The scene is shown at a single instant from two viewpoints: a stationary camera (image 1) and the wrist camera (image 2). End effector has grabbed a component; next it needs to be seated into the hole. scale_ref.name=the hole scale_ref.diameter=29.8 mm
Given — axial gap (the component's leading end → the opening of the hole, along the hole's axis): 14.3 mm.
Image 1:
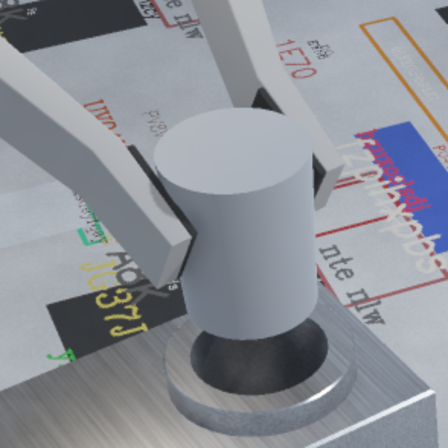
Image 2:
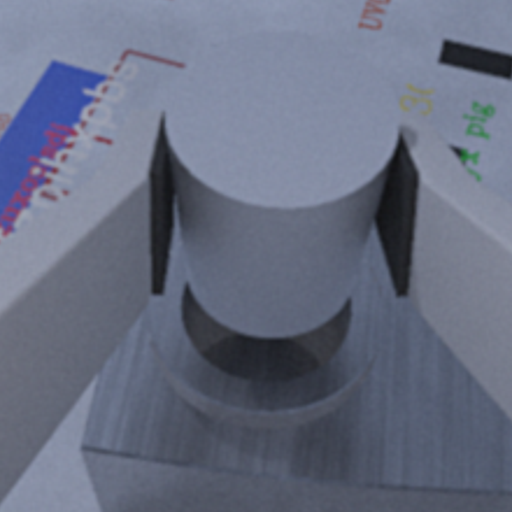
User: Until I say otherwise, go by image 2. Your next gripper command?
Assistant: It's lined up and straight, so push it straight in.
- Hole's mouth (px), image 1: (259, 350)
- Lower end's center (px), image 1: (252, 299)
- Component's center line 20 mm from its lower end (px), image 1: (242, 221)
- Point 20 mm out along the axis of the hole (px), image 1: (249, 277)
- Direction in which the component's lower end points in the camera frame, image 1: [-0.01, 0.75, 0.66]
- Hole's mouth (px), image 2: (266, 306)
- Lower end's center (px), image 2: (271, 263)
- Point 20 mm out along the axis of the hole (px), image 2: (272, 244)
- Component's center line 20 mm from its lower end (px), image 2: (276, 191)
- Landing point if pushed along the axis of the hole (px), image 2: (267, 306)
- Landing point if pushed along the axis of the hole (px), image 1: (259, 350)
